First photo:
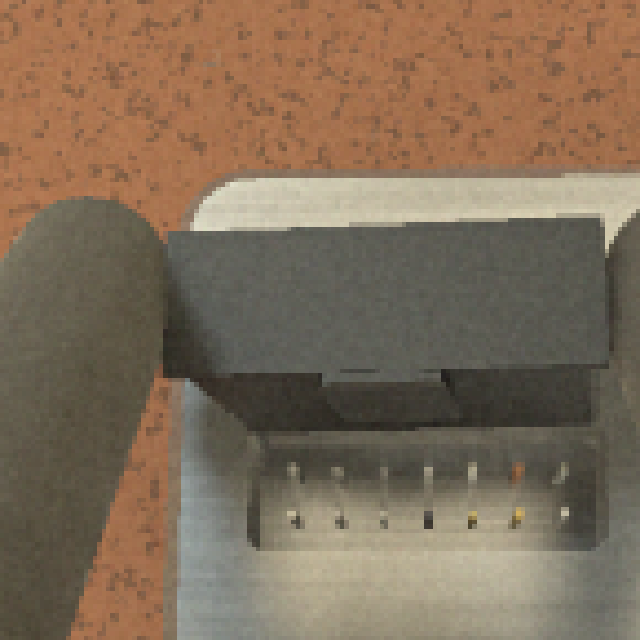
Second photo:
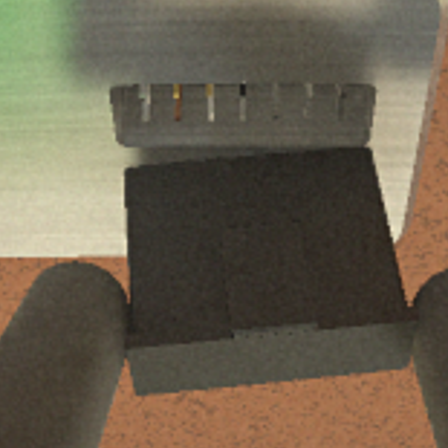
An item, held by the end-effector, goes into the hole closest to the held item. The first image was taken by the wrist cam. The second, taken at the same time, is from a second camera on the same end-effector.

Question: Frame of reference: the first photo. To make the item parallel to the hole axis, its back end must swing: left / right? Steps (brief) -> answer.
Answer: Leading end at (420, 371)
20 mm back along its center line: (393, 320)
If it were straight, that would be at (419, 321)
The difference has a component of 26.3 px left
At about 12.54 px/mm, that's 26.3 / 12.54 = 2.1 mm
Its back end leans asin(2.1 / 20) = 6° that way, so its leading end points right
=> Right

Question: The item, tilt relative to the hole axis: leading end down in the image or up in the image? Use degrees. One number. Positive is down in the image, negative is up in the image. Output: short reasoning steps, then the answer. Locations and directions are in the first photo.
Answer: Leading end at (420, 371)
20 mm back along its center line: (393, 320)
If it were straight, that would be at (419, 321)
The difference has a component of 2.1 px up in the image
At about 12.25 px/mm, that's 2.1 / 12.25 = 0.2 mm
Its back end leans asin(0.2 / 20) = 1° that way, so its leading end points down in the image
=> 1

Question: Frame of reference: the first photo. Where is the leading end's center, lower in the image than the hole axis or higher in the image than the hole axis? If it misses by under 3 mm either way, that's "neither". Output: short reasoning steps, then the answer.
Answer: Leading end at (420, 371), hole at (428, 489)
Gap along the axis ≈ 1.9 mm
Pushed straight in, it lands at (420, 375)
Its miss has a component of 114.2 px up in the image
Scale that way ≈ 10.71 px/mm
Offset = 114.2 / 10.71 = 10.7 mm
=> Higher

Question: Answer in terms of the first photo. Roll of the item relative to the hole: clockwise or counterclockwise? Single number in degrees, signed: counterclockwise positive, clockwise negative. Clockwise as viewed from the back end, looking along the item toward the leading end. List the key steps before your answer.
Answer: Across its leading end, its midline runs from (248, 375) to (597, 365)
Matched to the hole, that would run from (248, 375) to (597, 366)
So it's rolled about 0°
=> 0
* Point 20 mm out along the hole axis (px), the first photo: (428, 457)
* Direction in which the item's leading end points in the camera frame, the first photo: [0.16, 0.37, 0.92]
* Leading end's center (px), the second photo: (248, 180)
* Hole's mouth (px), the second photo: (242, 115)
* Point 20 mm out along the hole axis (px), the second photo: (242, 242)
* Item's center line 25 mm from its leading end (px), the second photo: (271, 342)
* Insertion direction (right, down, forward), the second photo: [-0.02, -0.85, 0.53]
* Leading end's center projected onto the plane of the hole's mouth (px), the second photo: (248, 170)
